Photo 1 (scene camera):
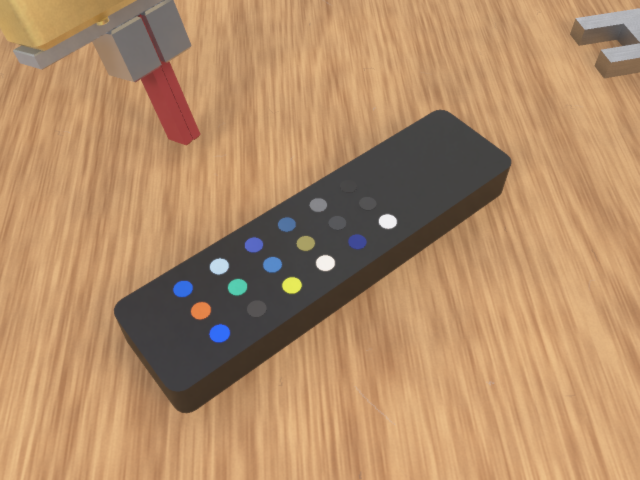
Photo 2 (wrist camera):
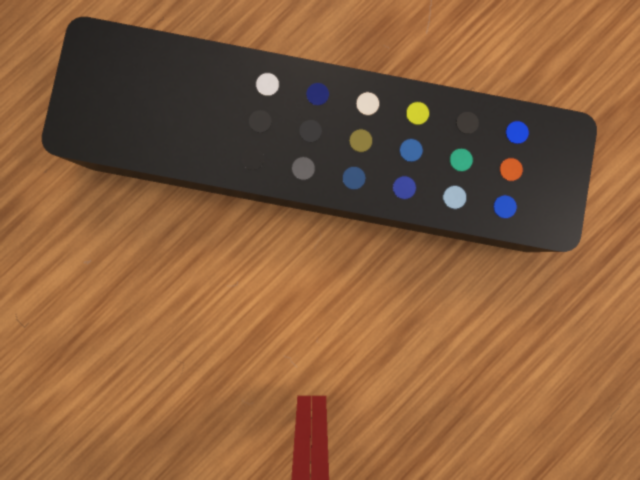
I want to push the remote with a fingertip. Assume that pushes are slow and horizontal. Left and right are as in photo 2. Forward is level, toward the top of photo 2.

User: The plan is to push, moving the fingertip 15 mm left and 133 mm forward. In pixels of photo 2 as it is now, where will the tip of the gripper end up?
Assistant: (268, 20)

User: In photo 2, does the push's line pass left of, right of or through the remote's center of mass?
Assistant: Left of it

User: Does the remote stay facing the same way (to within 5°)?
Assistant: No.
